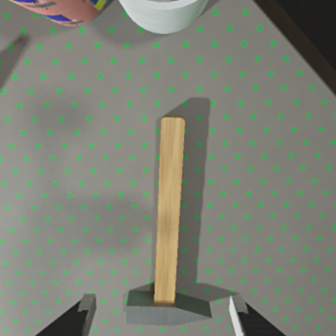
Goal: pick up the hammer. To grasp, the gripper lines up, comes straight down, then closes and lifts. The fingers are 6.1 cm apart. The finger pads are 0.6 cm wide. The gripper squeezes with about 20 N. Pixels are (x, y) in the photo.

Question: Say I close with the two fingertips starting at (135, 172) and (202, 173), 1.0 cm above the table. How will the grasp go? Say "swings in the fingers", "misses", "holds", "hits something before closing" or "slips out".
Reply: swings in the fingers
